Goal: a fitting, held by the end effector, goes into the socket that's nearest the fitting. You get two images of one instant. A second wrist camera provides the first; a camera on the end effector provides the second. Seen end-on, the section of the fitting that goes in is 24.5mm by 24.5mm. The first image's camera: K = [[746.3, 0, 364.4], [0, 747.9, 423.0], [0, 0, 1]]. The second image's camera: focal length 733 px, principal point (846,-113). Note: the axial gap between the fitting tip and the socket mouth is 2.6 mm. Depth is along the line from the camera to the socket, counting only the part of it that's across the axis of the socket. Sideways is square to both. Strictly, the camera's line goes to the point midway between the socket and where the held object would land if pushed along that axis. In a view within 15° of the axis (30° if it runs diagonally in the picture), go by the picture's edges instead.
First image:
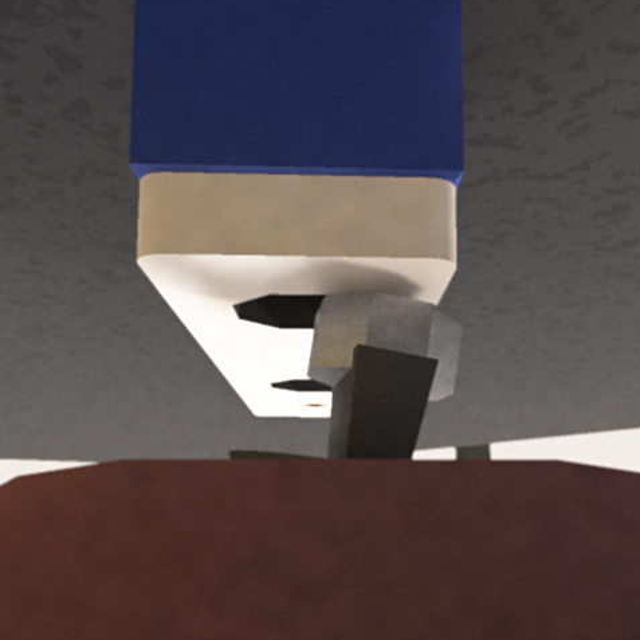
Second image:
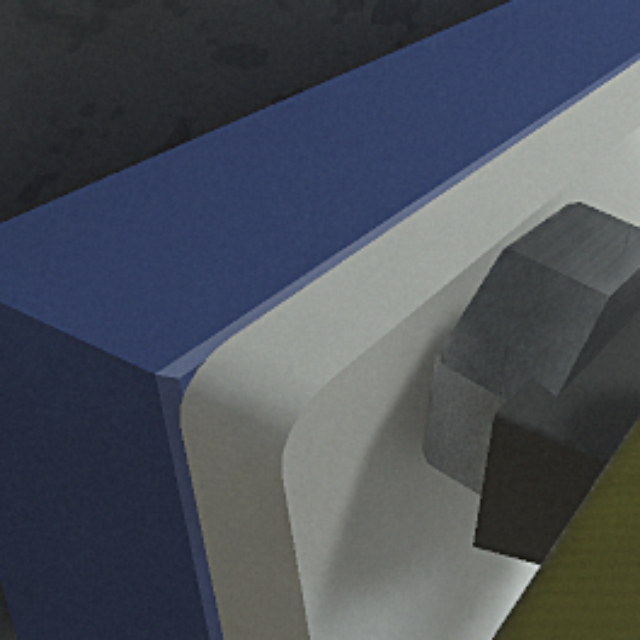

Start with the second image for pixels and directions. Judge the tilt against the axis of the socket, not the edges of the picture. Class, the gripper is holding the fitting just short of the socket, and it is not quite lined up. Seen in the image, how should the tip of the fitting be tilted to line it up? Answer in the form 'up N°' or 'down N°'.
down 5.8°
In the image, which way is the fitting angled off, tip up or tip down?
Tip up
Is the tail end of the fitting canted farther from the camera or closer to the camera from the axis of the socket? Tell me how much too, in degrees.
farther, 6.8°
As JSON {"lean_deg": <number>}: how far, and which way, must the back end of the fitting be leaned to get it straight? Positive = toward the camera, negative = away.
{"lean_deg": 6.8}
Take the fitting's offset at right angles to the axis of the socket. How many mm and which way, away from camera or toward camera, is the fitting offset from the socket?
18.4 mm toward the camera.
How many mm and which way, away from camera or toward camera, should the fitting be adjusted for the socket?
18.4 mm away from the camera.
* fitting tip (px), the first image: (388,314)
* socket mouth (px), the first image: (302,313)
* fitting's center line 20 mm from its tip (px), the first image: (371,425)
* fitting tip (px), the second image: (521,324)
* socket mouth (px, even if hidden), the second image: (573,366)
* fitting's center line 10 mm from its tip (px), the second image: (598,363)
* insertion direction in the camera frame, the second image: [-0.94, -0.08, 0.32]
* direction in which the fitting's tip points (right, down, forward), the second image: [-0.93, -0.23, 0.29]
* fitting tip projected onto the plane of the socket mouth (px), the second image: (502,317)
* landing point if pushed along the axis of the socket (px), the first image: (388,299)
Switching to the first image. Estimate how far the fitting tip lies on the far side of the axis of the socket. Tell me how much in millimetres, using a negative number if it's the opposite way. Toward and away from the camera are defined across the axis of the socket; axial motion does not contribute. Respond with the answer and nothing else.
-9.7
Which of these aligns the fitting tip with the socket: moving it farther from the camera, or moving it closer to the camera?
farther
